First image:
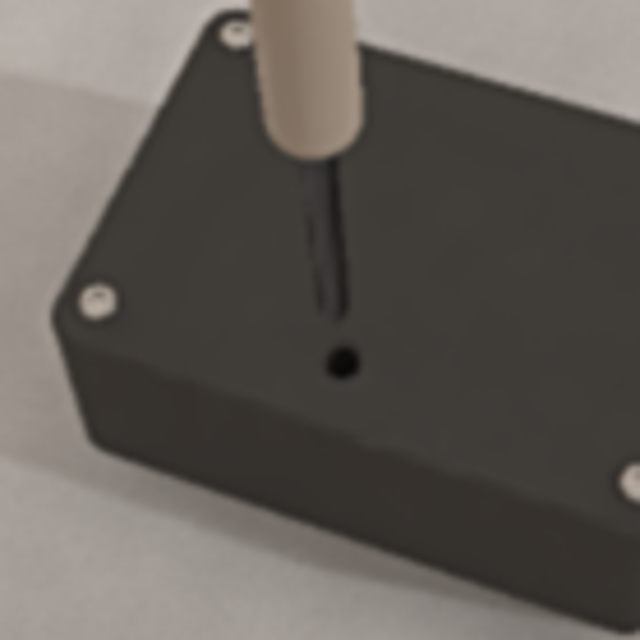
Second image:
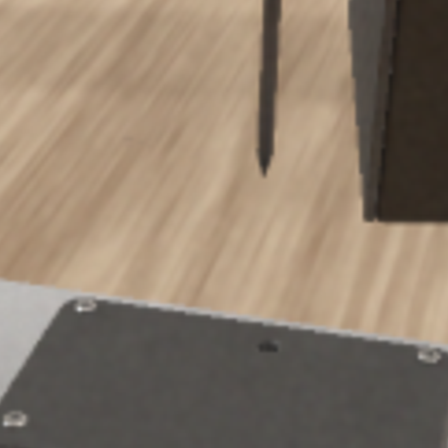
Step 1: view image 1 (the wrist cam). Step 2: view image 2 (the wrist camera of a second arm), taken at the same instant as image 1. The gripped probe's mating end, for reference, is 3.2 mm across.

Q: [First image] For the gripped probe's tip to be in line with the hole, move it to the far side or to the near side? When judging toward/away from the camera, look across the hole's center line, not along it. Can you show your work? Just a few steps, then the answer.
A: The first image: tip at (335, 324), hole at (342, 360)
The second image: tip at (263, 177), hole at (267, 345)
Let g be the gap along the axis, d the offset away from the first image's camera, and s the offset to the right in the first image
s ≈ -0.4 mm
In the first image it looks 3.5 mm out along the axis: 0.45 g + 0.89 d = 3.5
In the second image it looks 30.9 mm out along the axis: 0.86 g - 0.49 d - 0.13 s = 30.9
Solving: g = 29.6 mm, d = -11.0 mm
Answer: far side

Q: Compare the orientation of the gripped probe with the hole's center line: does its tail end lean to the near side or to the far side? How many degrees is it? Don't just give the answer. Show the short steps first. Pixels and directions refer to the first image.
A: Tip at (335, 324)
50 mm back along its center line: (307, 57)
If it were straight, that would be at (315, 27)
The difference has a component of 28.7 px to the near side
At about 10.1 px/mm, that's 28.7 / 10.1 = 2.8 mm
Its tail end leans asin(2.8 / 50) = 3° that way, so its tip points to the far side
Answer: 3 degrees to the near side
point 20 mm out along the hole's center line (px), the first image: (336, 274)
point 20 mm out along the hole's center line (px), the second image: (272, 250)
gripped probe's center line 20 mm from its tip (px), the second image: (268, 75)
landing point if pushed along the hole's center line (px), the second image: (257, 316)
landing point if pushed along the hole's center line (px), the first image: (344, 450)

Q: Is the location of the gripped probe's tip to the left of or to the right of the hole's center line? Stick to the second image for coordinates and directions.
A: left

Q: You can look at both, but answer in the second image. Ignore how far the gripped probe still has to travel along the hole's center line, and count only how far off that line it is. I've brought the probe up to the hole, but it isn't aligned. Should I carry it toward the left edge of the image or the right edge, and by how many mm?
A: The right edge, 2.3 mm
